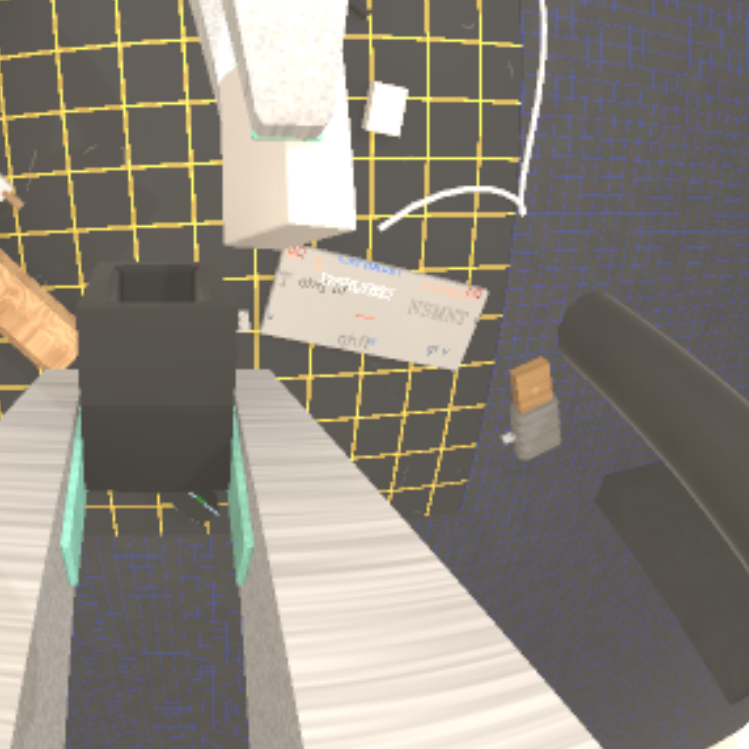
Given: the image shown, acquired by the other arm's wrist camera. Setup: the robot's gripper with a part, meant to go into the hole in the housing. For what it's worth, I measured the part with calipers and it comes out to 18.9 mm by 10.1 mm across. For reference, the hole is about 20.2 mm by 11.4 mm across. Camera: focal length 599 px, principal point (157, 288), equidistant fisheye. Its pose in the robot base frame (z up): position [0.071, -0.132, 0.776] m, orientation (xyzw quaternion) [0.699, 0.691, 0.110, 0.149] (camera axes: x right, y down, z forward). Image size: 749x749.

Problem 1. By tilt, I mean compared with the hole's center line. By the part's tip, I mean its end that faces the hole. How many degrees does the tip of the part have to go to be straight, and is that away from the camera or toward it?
18°, away from the camera
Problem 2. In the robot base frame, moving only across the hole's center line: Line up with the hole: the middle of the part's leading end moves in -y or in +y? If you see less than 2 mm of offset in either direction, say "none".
-y
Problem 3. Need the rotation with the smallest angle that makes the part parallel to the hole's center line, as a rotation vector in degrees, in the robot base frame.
[0, 18, -1]
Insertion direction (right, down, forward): [0.00, 0.97, 0.24]
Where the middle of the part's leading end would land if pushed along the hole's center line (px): (283, 281)
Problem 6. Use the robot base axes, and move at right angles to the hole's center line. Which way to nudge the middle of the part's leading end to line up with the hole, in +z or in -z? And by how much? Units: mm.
0.8 mm +z
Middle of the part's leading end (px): (285, 238)
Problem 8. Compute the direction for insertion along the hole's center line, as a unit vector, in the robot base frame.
[0.99, -0.02, 0.13]
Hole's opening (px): (157, 281)
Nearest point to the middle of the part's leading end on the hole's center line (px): (157, 237)
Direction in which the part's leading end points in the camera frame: [0.00, 1.00, -0.08]
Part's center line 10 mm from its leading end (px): (283, 166)
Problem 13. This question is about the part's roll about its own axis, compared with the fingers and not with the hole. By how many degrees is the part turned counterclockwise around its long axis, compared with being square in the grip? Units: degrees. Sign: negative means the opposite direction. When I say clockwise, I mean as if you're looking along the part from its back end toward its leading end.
22
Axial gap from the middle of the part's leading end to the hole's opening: 5.9 mm
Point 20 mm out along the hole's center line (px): (157, 130)
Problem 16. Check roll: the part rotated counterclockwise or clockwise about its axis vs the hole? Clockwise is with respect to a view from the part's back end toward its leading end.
Counterclockwise
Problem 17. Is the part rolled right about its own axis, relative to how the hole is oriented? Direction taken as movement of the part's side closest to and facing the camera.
Yes
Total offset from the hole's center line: 17.2 mm
